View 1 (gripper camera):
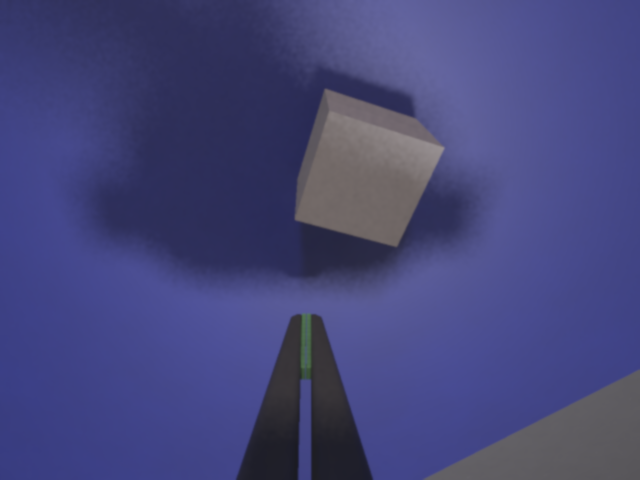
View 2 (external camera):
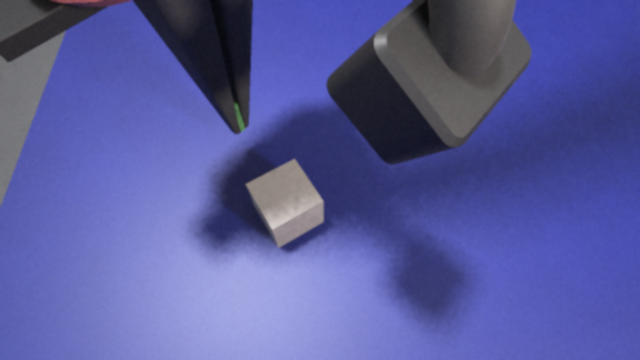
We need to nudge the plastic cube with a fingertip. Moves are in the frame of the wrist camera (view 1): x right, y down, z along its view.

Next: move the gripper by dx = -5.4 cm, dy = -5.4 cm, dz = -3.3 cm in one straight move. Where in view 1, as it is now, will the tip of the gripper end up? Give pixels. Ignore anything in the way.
(73, 120)

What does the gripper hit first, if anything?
Nothing

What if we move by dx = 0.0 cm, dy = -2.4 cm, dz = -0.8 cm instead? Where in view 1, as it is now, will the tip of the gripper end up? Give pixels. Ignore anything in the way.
(305, 246)

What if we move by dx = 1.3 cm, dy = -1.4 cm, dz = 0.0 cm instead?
(347, 274)
